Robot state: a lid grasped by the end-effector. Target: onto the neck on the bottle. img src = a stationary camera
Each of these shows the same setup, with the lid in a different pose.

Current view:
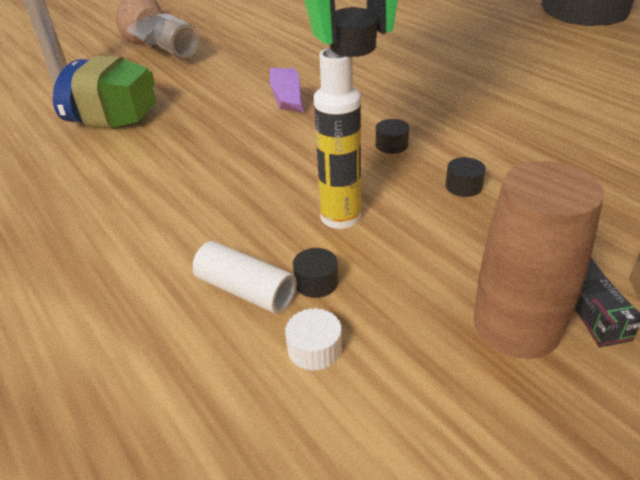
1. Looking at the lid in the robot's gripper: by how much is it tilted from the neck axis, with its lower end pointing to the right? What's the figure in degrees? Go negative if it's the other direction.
-1.7

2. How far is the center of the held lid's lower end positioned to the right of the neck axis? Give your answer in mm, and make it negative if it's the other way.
7.1

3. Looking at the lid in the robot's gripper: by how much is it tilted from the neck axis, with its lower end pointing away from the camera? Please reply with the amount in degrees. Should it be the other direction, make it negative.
5.1
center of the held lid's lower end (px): (352, 46)
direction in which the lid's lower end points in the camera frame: [0.02, 0.71, 0.71]
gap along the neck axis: 1.0 mm

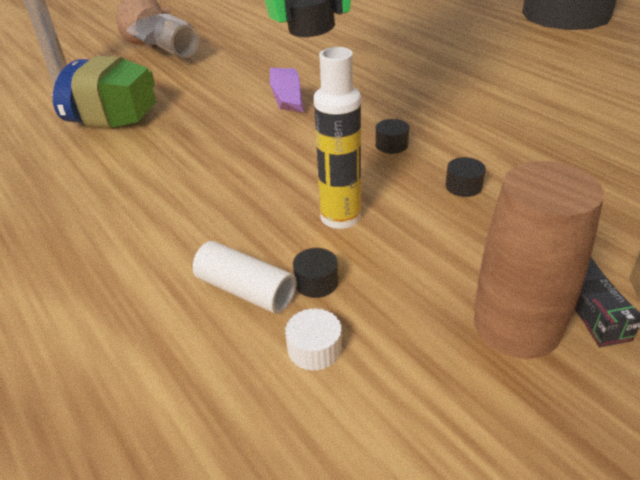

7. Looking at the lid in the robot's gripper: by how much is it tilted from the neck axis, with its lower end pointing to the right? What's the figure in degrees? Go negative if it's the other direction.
5.0

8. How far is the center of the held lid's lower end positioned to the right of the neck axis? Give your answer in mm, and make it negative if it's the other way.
-9.6

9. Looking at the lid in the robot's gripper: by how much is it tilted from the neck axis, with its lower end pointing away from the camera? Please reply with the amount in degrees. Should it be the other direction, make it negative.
1.5
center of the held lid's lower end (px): (311, 27)
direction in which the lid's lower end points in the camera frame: [0.13, 0.74, 0.66]
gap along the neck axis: 8.7 mm

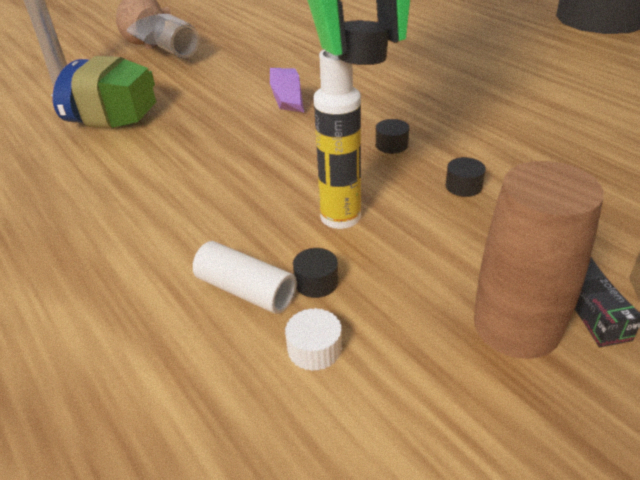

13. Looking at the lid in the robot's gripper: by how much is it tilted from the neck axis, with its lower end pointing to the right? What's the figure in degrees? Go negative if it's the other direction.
-3.9

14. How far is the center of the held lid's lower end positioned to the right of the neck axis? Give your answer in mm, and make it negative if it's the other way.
10.6

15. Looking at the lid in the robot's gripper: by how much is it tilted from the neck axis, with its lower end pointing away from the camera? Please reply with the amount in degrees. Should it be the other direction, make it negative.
-6.7
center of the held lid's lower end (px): (362, 58)
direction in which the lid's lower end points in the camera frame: [-0.03, 0.83, 0.55]
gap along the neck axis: 1.4 mm
